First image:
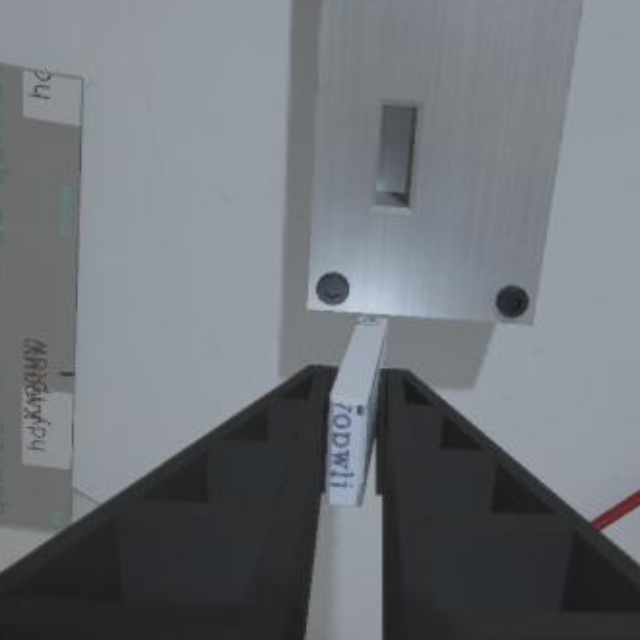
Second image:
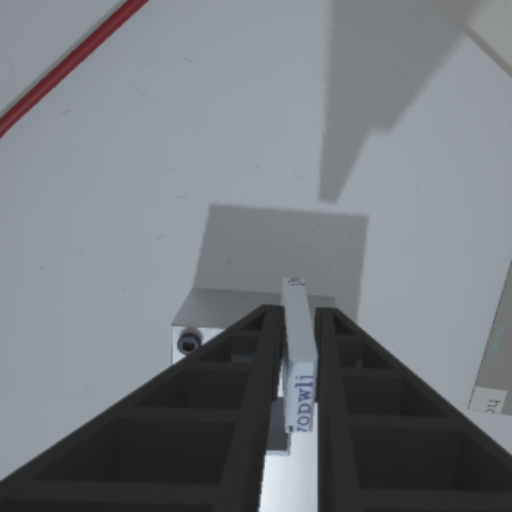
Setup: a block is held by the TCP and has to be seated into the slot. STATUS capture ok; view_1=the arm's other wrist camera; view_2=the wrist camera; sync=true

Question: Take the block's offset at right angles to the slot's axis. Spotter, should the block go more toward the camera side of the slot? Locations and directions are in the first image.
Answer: Yes

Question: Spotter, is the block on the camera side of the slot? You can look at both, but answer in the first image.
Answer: No

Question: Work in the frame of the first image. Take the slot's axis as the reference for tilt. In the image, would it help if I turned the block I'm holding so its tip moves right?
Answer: No

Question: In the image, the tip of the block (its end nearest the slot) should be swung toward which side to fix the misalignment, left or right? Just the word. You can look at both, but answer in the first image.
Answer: left

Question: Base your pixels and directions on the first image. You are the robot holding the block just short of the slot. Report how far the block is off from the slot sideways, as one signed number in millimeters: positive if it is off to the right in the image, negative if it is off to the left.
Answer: -6.6 mm

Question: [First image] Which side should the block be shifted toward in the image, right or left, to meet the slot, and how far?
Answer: Right, 6.6 mm

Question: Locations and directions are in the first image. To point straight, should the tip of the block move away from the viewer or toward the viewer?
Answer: toward

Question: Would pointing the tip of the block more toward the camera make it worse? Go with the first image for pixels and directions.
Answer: No

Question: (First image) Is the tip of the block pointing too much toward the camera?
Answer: No
